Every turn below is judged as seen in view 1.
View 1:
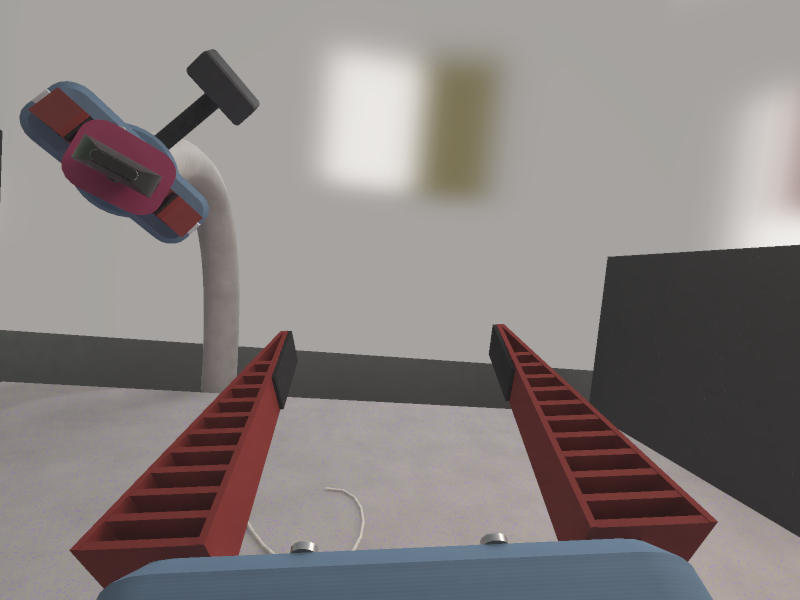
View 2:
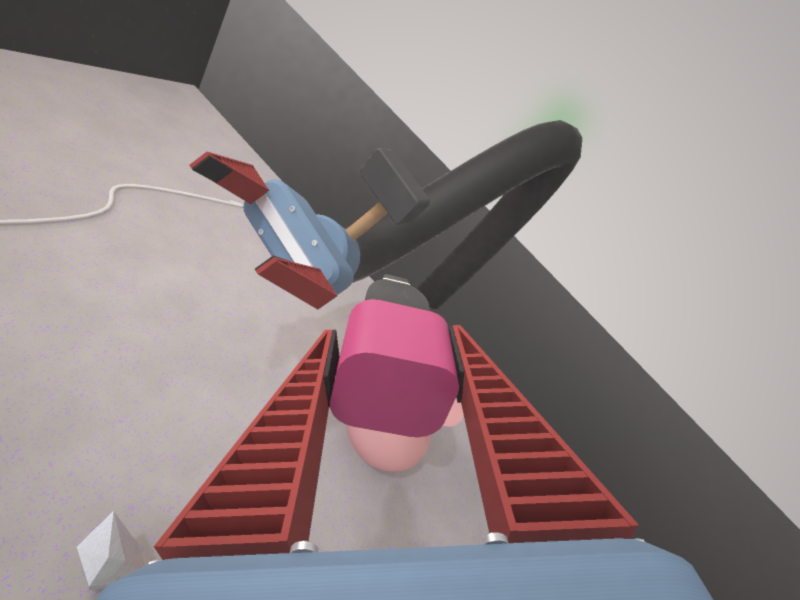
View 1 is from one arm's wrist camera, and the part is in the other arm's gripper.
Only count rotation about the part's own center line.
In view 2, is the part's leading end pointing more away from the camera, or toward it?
away
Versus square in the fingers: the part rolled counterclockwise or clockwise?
counterclockwise
